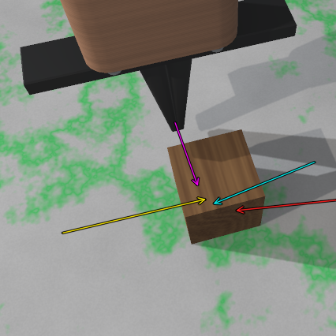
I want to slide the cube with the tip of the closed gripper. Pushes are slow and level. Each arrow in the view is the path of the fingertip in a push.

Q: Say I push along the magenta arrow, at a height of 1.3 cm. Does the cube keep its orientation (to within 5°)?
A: No
